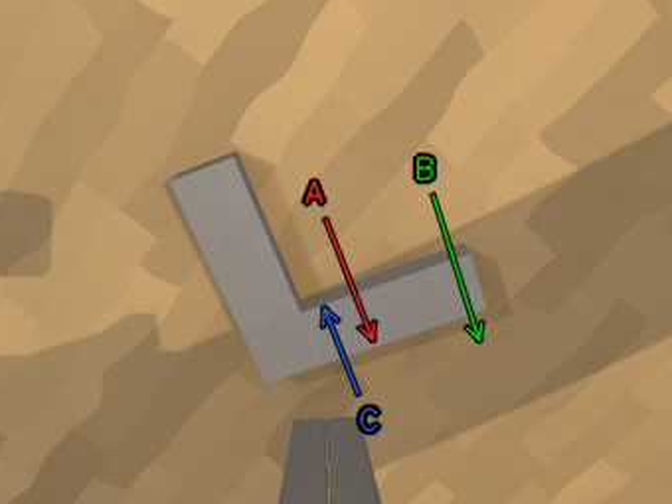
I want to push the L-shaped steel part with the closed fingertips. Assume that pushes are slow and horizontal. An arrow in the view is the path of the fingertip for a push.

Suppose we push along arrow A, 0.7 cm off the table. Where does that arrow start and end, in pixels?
From [325, 219] to [372, 339]

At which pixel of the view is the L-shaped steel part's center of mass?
[313, 286]

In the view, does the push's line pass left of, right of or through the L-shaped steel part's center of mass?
Right of it

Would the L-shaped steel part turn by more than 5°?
Yes.
